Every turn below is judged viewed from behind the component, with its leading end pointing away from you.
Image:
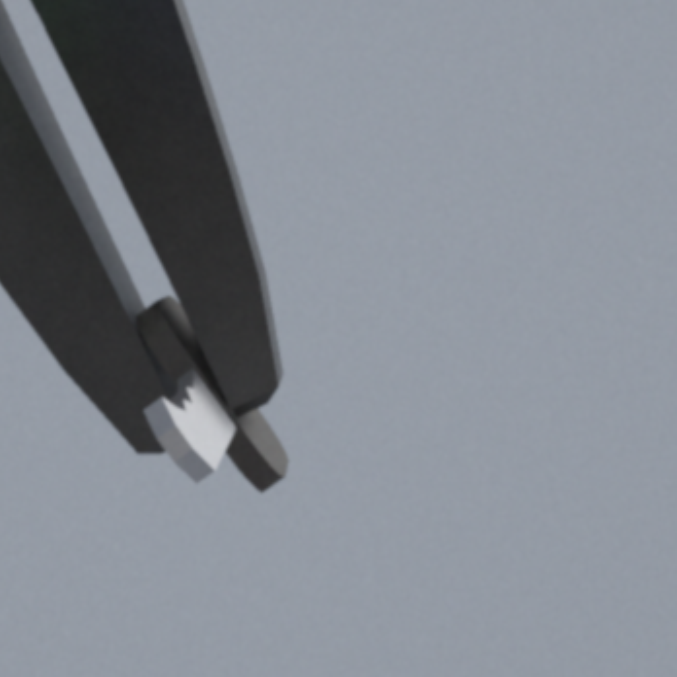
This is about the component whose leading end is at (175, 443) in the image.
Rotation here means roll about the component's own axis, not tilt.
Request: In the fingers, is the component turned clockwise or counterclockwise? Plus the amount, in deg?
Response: Clockwise, 10°
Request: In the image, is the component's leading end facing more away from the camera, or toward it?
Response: Toward
